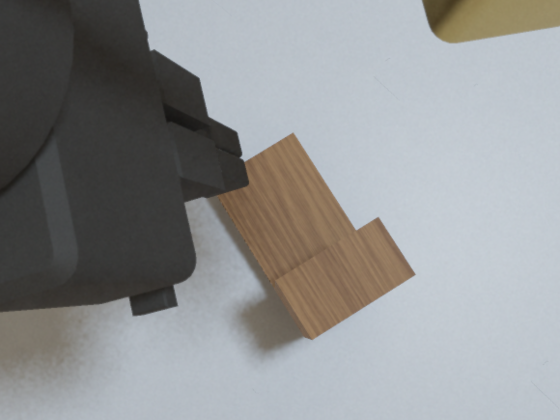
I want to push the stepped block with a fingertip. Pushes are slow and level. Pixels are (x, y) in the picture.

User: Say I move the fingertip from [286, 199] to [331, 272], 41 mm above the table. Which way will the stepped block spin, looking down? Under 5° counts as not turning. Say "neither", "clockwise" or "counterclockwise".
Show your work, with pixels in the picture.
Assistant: In the picture, it goes mostly down.
The center of mass is at [319, 260].
The push's line passes through the center of mass.
Pushing down, through the center of mass, slides it with almost no turn.
Answer: neither
